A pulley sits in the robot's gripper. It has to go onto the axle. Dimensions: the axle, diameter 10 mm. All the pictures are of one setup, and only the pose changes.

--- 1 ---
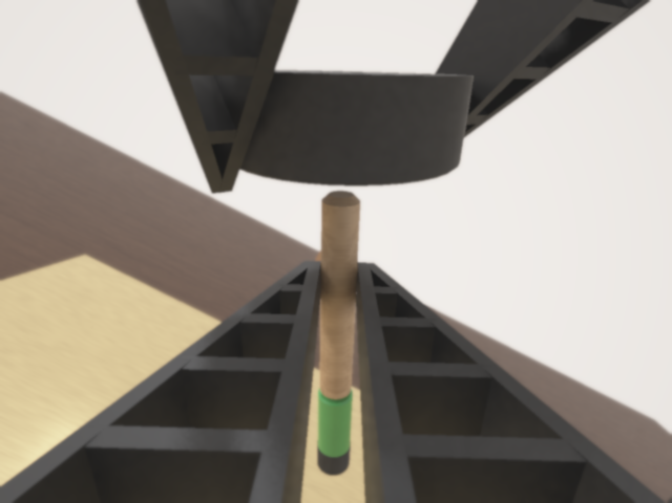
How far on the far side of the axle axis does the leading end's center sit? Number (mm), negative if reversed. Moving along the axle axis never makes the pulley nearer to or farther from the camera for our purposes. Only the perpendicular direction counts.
0.0
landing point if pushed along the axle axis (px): (341, 193)
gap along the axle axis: 9.3 mm

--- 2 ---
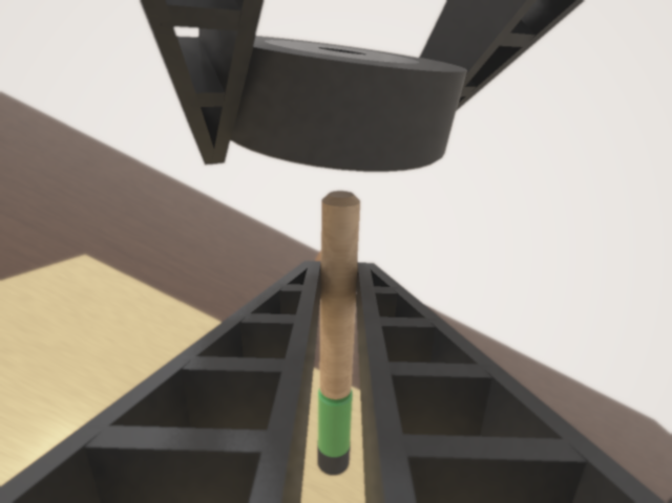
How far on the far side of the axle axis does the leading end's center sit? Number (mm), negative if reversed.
3.9
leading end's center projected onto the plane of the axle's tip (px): (331, 189)
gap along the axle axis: 13.7 mm

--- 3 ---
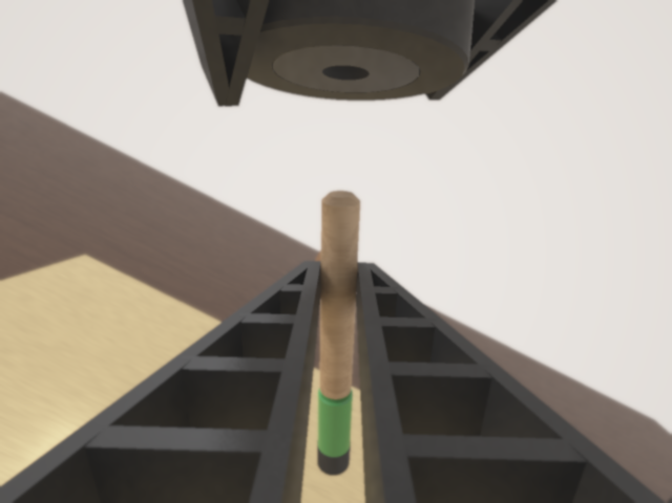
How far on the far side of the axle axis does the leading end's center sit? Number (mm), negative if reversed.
5.0
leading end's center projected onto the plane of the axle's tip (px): (342, 188)
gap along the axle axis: 27.5 mm

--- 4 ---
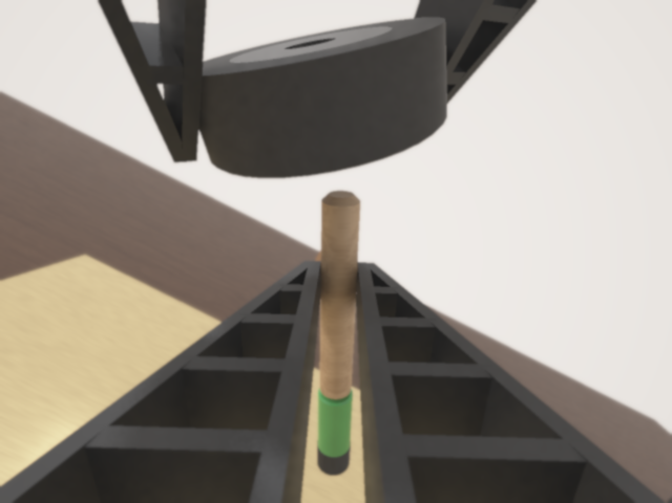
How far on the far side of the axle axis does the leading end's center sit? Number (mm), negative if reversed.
-0.5
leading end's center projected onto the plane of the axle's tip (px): (325, 194)
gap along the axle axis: 15.1 mm

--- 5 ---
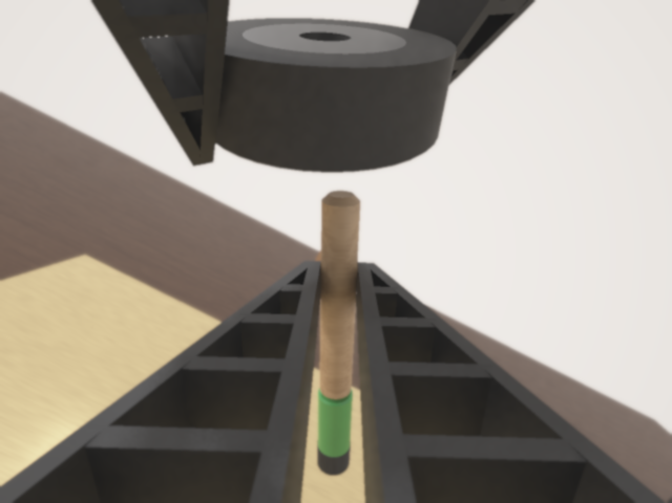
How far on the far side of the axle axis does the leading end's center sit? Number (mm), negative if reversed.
2.7
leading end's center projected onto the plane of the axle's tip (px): (322, 190)
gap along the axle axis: 16.5 mm
